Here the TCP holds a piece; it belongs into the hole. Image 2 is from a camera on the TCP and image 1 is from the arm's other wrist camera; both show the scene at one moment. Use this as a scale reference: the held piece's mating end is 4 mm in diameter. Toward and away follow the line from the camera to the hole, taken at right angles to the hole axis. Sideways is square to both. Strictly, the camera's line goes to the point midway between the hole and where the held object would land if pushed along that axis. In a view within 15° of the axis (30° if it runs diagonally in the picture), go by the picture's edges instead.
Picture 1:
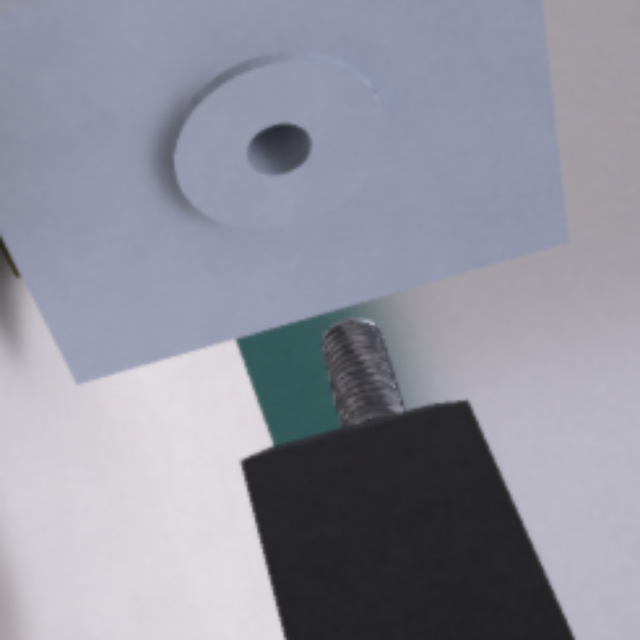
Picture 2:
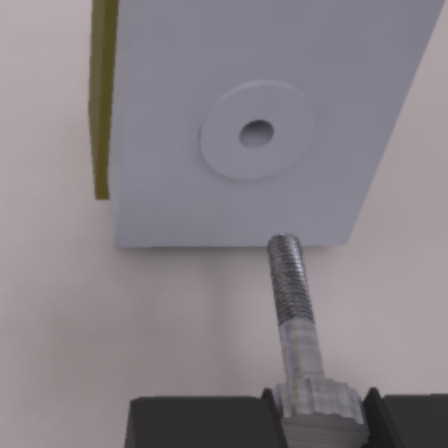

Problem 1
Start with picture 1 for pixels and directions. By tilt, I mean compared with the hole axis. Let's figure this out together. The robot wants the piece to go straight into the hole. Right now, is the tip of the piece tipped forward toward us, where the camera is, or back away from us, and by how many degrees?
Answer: Back away from us, 8 degrees.
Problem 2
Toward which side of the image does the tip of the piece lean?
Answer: Right
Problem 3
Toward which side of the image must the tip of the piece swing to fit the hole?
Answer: Left
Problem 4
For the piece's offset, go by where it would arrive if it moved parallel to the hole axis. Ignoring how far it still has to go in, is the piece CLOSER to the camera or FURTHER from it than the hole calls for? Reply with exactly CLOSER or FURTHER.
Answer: CLOSER
